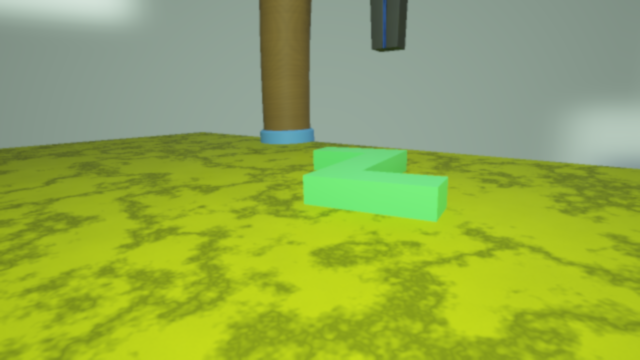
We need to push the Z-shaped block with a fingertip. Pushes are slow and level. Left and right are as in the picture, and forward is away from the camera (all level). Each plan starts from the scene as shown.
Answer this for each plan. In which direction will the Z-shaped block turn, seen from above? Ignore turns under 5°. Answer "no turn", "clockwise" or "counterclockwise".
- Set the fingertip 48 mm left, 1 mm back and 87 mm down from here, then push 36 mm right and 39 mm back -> no turn
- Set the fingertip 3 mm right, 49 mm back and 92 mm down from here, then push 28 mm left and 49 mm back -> clockwise
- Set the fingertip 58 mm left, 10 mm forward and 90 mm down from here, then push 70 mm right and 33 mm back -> clockwise
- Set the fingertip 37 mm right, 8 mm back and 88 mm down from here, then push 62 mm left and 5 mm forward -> counterclockwise
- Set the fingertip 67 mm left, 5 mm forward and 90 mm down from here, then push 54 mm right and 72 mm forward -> clockwise
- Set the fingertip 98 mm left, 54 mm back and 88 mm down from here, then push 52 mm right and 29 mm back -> counterclockwise
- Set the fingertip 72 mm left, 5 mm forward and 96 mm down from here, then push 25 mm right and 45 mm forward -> clockwise
